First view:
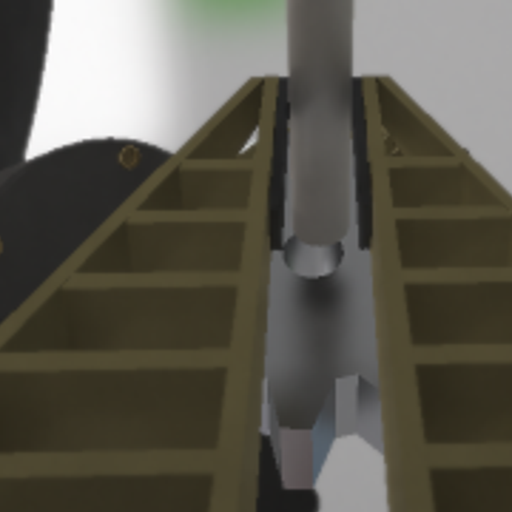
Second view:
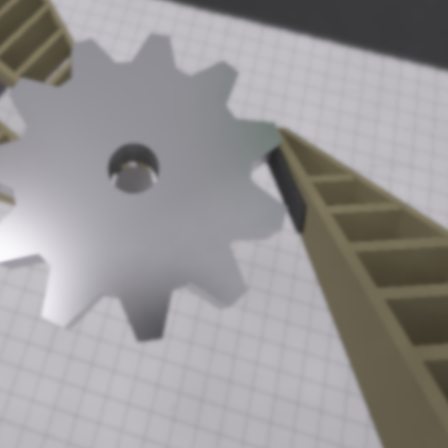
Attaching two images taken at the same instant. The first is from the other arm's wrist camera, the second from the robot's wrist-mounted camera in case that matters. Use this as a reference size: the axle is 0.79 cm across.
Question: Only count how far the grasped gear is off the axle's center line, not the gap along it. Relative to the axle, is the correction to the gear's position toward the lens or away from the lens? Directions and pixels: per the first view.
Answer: Toward the lens
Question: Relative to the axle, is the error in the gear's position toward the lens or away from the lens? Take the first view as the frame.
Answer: Away from the lens
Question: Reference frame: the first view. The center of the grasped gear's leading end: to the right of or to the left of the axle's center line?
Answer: left
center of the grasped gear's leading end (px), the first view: [313, 252]
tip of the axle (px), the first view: [320, 224]
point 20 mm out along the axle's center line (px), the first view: [321, 319]
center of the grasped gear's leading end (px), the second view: [134, 184]
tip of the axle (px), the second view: [134, 185]
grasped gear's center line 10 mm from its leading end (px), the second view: [133, 171]
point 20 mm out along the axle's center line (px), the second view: [133, 157]
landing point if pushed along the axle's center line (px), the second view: [134, 192]
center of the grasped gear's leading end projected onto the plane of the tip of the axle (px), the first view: [312, 218]
